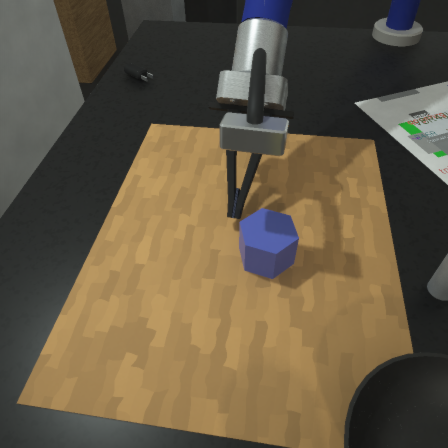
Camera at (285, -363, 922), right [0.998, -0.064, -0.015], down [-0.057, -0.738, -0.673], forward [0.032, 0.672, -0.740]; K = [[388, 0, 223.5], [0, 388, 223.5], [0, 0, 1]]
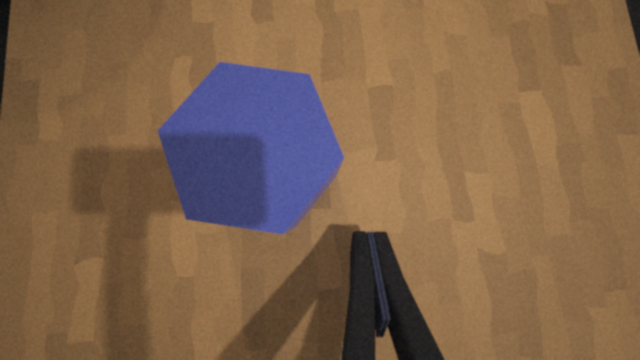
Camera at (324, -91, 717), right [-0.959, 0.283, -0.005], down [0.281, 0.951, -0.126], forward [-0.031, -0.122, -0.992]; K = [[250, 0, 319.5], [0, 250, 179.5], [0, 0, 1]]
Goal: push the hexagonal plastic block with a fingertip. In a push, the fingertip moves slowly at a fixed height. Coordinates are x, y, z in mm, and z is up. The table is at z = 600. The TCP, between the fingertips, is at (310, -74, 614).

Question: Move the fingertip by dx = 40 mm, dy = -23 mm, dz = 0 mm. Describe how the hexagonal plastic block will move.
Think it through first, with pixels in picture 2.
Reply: The push goes from (368, 242) to (256, 214).
In picture 2, it goes mostly left.
The center of mass is at (264, 158). Projected to the push's height, it's at (268, 161).
The push's line passes below the center of mass.
Pushing left, below the center of mass, turns it clockwise.
Answer: It slides, and turns clockwise by about 35° (seen from above).

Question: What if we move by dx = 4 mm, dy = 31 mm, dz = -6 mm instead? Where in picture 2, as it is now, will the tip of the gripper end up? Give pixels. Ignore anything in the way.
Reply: (379, 315)
